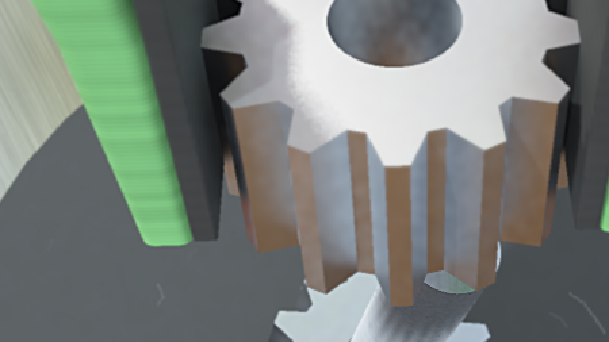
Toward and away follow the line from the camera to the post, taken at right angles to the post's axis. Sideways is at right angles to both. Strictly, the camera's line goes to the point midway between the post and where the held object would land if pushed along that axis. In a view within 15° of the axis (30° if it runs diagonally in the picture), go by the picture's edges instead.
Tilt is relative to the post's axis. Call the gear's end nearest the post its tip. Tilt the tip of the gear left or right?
Left

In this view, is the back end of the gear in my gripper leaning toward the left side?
Yes

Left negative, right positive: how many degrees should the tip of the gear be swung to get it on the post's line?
-17°

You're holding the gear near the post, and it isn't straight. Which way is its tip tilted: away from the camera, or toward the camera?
toward

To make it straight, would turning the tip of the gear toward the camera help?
No

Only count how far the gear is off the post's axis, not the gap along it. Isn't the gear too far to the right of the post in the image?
No

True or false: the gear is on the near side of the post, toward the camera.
True
